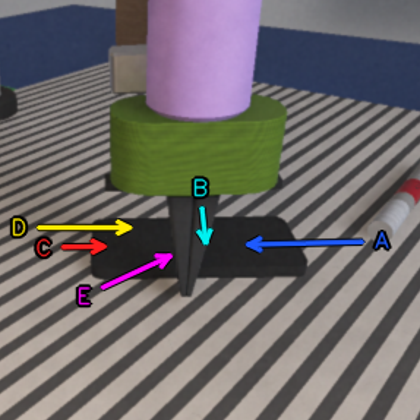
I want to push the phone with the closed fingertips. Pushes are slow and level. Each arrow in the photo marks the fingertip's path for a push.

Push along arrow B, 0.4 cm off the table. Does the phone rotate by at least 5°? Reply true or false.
true
